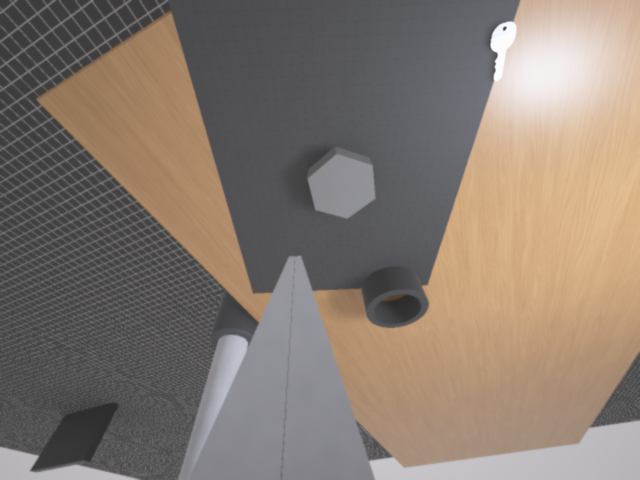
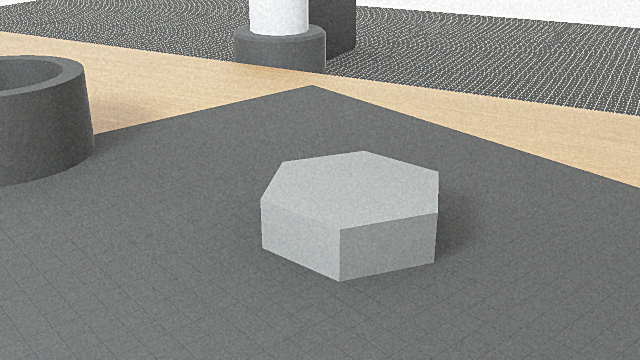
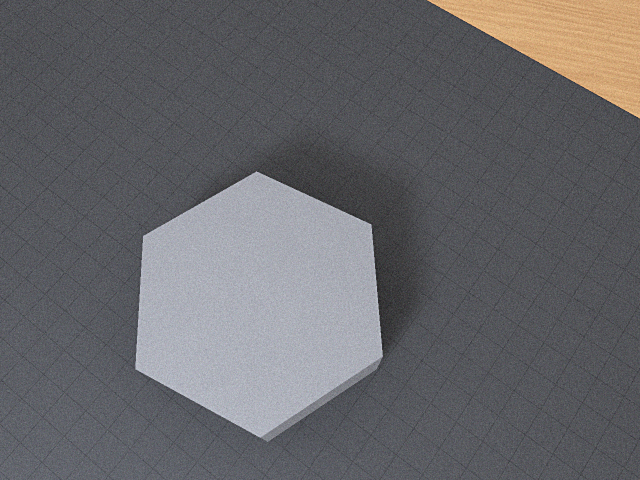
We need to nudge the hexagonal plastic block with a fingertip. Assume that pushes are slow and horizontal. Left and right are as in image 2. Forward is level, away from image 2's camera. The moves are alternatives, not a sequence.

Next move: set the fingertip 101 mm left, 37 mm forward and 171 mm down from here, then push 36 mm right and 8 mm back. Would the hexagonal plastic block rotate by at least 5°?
Yes.

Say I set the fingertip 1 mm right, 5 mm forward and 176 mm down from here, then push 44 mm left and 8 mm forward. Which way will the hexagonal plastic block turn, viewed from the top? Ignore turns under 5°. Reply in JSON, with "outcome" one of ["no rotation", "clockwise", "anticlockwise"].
{"outcome": "anticlockwise"}

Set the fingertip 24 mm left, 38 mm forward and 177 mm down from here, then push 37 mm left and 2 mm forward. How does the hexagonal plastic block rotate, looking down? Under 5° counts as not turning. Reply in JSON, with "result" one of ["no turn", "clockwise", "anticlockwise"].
{"result": "anticlockwise"}

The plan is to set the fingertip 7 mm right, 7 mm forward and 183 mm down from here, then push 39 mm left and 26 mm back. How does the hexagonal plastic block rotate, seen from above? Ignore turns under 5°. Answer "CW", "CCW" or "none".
CW

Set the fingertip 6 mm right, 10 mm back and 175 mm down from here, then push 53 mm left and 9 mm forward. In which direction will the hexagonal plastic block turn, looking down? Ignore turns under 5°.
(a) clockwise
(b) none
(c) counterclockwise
b

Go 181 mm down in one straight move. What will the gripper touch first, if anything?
Nothing

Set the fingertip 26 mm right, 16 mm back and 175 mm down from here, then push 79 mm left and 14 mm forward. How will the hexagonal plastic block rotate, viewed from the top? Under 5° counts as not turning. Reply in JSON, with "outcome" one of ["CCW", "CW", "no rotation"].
{"outcome": "no rotation"}

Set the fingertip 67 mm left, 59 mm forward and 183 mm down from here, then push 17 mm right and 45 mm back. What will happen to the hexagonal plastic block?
It slides, and turns clockwise by about 15° (seen from above).

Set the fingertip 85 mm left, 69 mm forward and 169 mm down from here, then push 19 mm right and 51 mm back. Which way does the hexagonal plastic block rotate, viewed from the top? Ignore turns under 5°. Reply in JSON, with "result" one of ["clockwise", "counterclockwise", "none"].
{"result": "none"}

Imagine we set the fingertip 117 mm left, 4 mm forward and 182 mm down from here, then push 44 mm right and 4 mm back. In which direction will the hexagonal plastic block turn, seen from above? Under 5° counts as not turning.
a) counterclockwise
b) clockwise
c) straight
c

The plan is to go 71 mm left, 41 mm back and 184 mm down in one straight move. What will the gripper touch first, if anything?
The hexagonal plastic block
